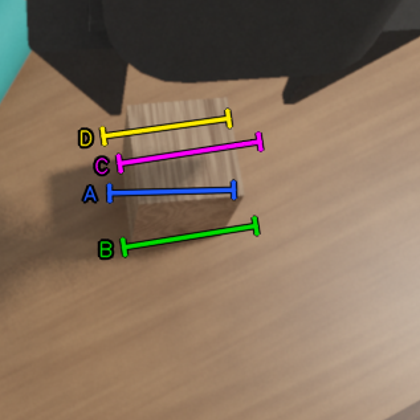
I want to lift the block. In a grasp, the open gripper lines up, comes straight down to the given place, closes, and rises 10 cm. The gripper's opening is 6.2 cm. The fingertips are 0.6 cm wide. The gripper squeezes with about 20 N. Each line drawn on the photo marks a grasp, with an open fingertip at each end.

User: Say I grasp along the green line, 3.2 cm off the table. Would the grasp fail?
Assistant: Yes.
